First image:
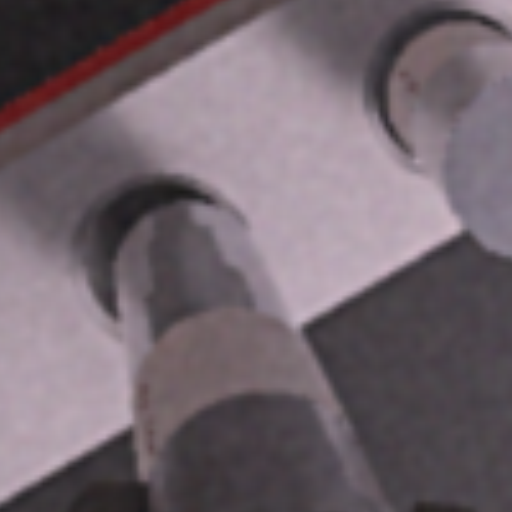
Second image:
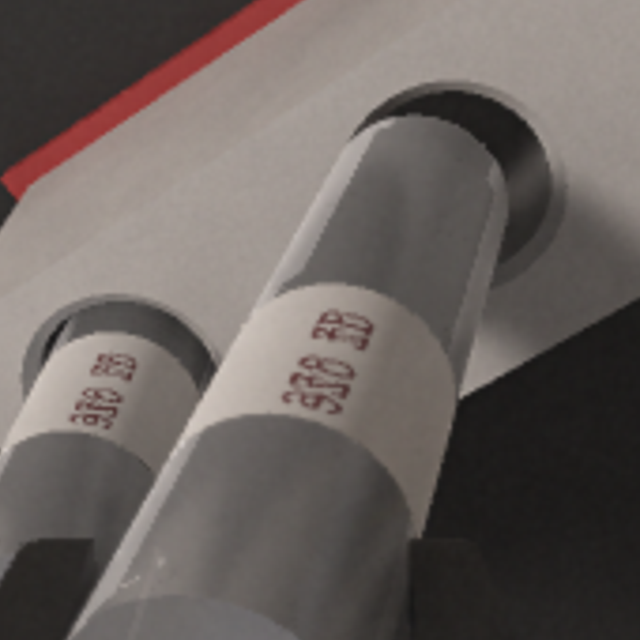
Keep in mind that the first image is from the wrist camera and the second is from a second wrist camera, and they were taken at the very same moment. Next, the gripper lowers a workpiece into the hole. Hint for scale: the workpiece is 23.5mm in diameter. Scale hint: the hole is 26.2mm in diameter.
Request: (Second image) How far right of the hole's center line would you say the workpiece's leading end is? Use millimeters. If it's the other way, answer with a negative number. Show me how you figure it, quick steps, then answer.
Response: Tip at (418, 199), hole at (451, 191)
Gap along the axis ≈ 3.6 mm
Pushed straight in, it lands at (419, 189)
Its miss has a component of 32.0 px left
Scale that way ≈ 7.62 px/mm
Offset = 32.0 / 7.62 = 4.2 mm
So: -4.2
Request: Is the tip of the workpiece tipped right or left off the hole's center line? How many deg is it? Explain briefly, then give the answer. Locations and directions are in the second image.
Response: Tip at (418, 199)
50 mm back along its center line: (348, 371)
If it were straight, that would be at (400, 377)
The difference has a component of 52.5 px left
At about 9.66 px/mm, that's 52.5 / 9.66 = 5.4 mm
Its rear end leans asin(5.4 / 50) = 6° that way, so its tip points right
So: Right, 6 degrees
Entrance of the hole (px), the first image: (163, 263)
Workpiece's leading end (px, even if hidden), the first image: (188, 271)
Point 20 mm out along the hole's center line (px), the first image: (158, 300)
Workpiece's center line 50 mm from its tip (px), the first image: (224, 385)
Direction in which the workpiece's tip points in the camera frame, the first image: [-0.21, -0.21, 0.96]
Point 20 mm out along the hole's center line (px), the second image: (448, 251)
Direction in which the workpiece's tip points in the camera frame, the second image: [0.19, -0.45, 0.87]
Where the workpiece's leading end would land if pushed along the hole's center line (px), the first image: (189, 265)
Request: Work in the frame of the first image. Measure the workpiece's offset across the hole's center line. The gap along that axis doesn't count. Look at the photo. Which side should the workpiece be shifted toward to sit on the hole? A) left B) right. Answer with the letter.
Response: A
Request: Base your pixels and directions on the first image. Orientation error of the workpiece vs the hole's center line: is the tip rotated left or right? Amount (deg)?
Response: Left, 6 degrees
